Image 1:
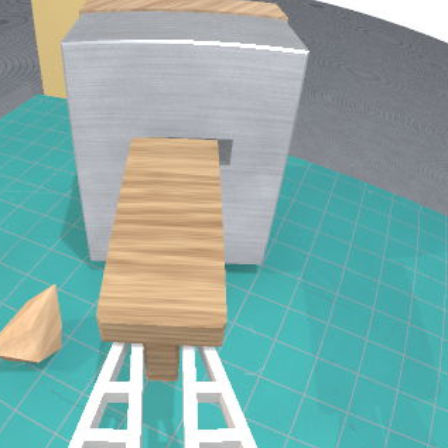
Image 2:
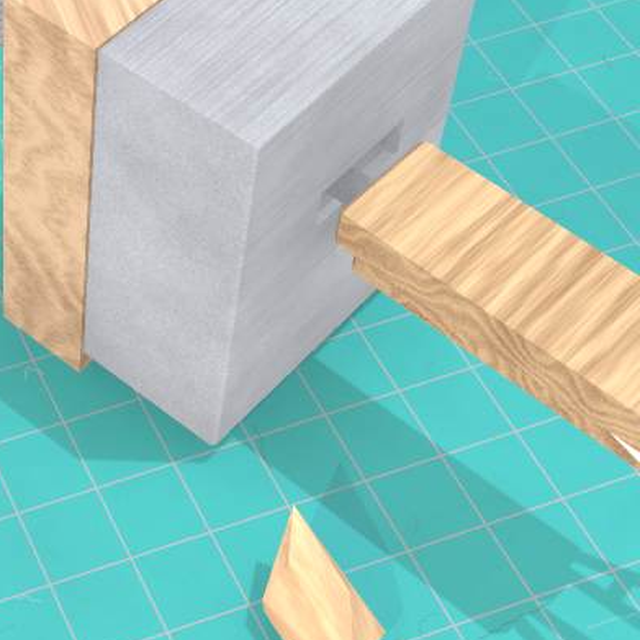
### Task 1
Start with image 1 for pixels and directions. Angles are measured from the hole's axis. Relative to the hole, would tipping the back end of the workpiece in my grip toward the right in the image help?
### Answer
Yes
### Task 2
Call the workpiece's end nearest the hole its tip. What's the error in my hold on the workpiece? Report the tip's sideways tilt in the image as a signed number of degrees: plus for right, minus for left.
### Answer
2°
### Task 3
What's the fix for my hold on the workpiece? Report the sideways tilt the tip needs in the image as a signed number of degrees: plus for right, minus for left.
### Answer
-2°
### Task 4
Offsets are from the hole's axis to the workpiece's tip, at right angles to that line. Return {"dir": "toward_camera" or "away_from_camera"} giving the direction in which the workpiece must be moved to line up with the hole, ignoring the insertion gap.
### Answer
{"dir": "away_from_camera"}
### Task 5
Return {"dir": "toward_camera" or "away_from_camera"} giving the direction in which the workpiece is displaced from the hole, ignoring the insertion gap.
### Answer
{"dir": "toward_camera"}
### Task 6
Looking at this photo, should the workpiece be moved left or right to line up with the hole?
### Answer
It should be moved right.
